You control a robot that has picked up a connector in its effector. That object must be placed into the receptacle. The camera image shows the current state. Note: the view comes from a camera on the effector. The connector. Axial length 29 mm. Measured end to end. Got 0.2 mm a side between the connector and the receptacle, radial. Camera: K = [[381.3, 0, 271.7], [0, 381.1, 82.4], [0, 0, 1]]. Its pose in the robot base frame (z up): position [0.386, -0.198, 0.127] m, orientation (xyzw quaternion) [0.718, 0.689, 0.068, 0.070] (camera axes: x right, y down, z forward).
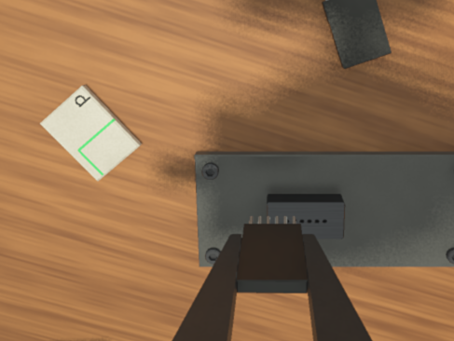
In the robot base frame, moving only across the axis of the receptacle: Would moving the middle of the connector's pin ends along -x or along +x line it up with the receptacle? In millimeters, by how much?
8.9 mm +x
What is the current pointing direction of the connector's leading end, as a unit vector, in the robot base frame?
[-0.02, 0.01, -1.00]
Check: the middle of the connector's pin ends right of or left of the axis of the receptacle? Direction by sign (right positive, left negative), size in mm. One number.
-10.3
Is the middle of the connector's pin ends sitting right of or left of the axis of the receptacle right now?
Left
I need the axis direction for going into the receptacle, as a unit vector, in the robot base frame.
[0.00, 0.00, -1.00]
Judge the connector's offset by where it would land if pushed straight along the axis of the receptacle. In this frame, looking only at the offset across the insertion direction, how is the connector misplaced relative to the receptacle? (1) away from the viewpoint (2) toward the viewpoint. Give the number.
2
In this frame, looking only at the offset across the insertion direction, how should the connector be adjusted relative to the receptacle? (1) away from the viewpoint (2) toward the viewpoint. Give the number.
1
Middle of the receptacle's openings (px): (305,221)
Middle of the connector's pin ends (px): (272,217)
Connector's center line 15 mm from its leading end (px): (272,249)
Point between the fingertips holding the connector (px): (272,240)
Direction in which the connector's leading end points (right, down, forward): [0.01, -0.21, 0.98]
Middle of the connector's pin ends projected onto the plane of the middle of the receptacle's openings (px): (272,198)
